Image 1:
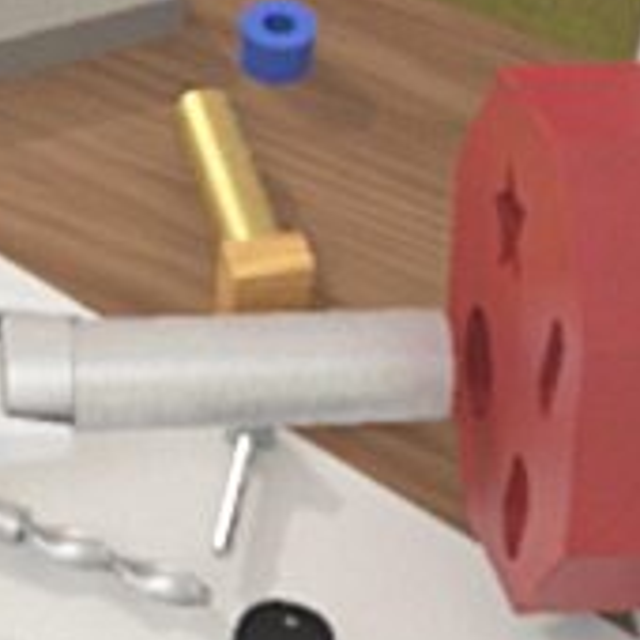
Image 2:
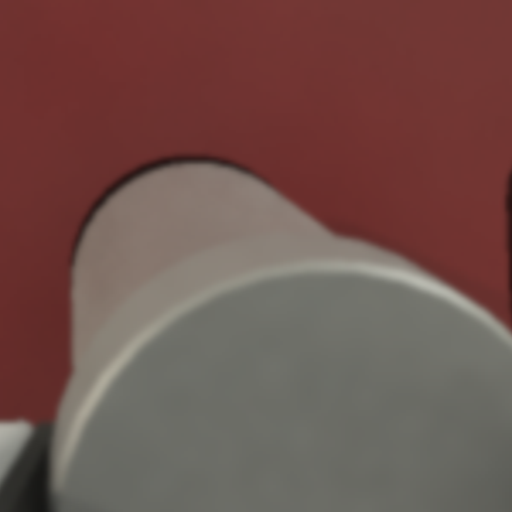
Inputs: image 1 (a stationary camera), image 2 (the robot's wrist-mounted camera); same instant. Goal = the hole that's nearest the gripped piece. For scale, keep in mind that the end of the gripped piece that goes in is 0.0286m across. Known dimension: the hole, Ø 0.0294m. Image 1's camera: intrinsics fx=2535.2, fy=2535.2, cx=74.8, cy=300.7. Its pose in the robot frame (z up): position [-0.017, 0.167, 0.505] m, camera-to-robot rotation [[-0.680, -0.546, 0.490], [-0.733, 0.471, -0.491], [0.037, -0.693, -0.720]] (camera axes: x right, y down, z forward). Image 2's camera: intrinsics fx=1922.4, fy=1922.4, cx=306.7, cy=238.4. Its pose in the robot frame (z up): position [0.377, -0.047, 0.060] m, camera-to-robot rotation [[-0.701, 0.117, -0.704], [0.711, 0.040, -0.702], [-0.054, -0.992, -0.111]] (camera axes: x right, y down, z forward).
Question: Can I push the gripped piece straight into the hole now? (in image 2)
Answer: Yes. It's lined up and straight, so push it straight in.
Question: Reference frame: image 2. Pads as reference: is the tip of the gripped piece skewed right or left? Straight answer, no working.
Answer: left
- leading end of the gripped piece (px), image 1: (440, 363)
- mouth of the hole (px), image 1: (478, 362)
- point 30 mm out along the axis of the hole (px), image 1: (362, 366)
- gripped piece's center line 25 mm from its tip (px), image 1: (343, 367)
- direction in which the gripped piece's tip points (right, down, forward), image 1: [1.00, -0.03, 0.08]
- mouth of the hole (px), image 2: (191, 275)
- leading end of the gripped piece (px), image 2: (196, 286)
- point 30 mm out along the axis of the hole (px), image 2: (208, 310)
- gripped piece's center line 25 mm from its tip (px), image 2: (212, 317)
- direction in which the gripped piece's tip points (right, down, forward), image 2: [-0.12, -0.10, 0.99]
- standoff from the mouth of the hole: 9.9 mm
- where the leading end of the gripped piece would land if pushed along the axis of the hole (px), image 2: (191, 276)
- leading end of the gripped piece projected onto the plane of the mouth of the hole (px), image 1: (478, 362)
